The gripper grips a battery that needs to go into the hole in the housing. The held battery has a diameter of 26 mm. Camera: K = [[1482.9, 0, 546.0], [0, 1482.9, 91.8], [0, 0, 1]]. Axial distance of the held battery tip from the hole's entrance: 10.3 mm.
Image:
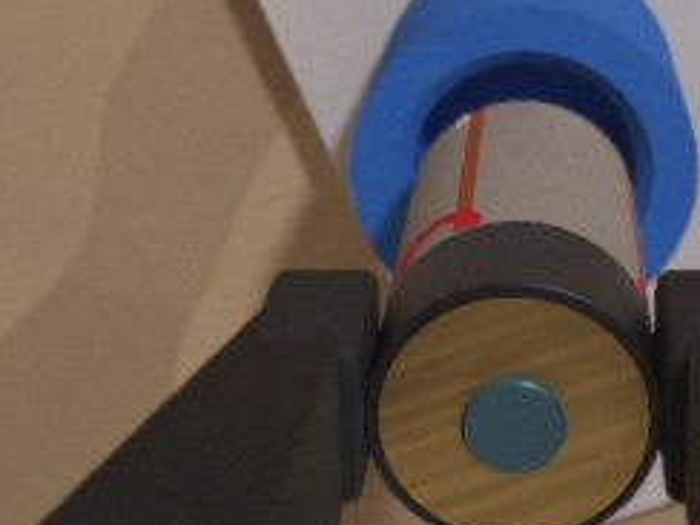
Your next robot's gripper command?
It's lined up and straight, so slide it straight in.
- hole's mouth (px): [524, 175]
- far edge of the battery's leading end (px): [518, 304]
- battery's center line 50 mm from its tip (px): [513, 421]
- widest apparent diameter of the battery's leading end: 219 px
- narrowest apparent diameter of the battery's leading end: 203 px
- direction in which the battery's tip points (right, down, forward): [0.00, -0.30, 0.95]
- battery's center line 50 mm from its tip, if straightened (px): [513, 420]
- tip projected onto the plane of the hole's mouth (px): [524, 174]
